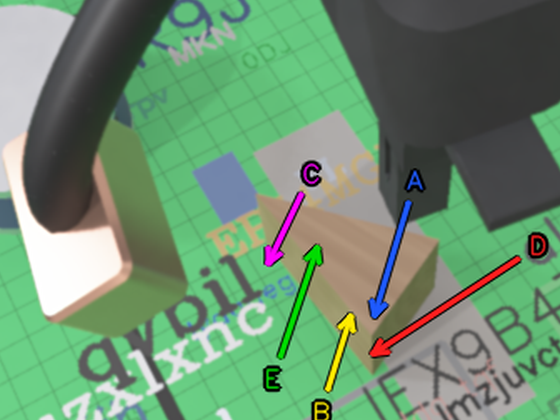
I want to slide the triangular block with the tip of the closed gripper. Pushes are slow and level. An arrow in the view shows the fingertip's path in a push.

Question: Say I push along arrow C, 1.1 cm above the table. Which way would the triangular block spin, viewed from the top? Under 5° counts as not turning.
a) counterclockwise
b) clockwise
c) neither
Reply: a
